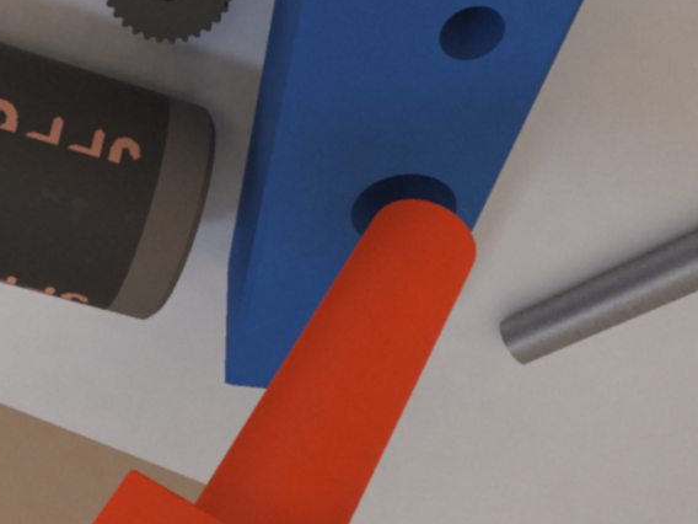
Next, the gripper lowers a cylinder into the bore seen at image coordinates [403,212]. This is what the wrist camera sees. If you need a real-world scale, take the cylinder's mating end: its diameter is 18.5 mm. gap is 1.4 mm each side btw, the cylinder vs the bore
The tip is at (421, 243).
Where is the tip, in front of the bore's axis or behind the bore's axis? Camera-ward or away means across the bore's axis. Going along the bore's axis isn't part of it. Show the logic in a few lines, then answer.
Tip at (421, 243), bore at (403, 212)
Gap along the axis ≈ 24.7 mm
Pushed straight in, it lands at (405, 150)
Its miss has a component of 60.1 px toward the viewer
Scale that way ≈ 3.61 px/mm
Offset = 60.1 / 3.61 = 16.6 mm
Answer: in front
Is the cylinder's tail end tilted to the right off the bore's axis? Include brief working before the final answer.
Tip at (421, 243)
50 mm back along its center line: (304, 454)
If it were straight, that would be at (469, 510)
The difference has a component of 151.6 px to the left
At about 7.47 px/mm, that's 151.6 / 7.47 = 20.3 mm
Its tail end leans asin(20.3 / 50) = 24° that way, so its tip points to the right
Answer: no
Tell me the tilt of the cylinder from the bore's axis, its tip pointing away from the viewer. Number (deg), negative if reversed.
12
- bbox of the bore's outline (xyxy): [350, 173, 456, 246]
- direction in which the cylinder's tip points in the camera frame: [0.53, -0.61, 0.59]
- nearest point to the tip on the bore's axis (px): (418, 304)
